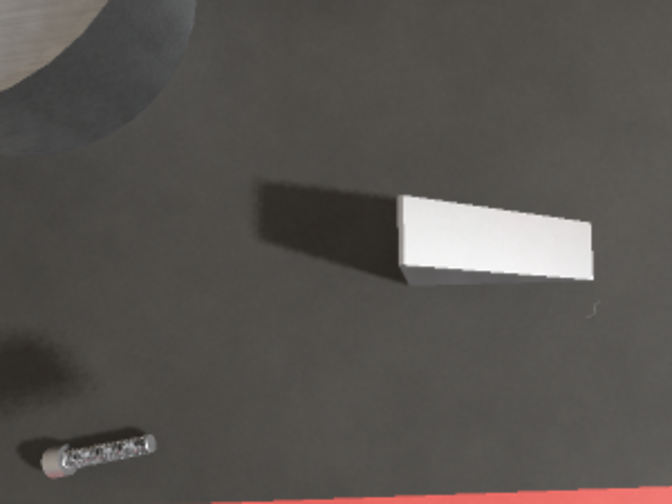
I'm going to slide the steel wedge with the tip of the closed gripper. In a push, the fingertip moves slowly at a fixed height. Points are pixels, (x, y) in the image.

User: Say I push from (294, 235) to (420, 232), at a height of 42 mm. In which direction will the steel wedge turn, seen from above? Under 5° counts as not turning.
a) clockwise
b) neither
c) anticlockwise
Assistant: b
